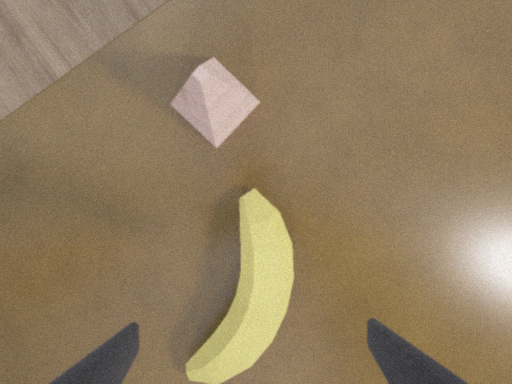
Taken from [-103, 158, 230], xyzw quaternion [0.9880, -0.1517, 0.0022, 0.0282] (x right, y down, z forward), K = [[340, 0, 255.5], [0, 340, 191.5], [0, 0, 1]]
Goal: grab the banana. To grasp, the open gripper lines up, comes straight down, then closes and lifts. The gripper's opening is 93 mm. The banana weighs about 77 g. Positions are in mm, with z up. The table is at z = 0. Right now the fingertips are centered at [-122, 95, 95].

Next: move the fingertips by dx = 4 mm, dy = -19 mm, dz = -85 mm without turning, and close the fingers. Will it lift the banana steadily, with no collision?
Yes.

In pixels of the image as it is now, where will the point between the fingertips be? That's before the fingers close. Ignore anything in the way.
[267, 298]
